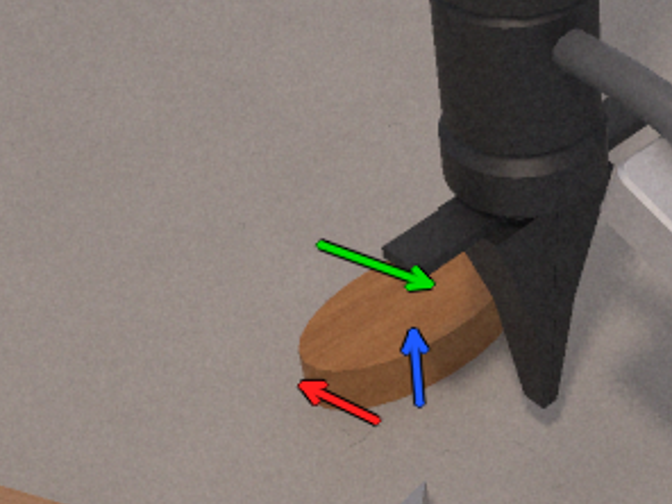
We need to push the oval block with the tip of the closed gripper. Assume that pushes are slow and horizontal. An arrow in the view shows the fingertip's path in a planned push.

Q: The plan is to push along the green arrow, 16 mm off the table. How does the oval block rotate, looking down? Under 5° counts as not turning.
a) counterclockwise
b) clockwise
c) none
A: b
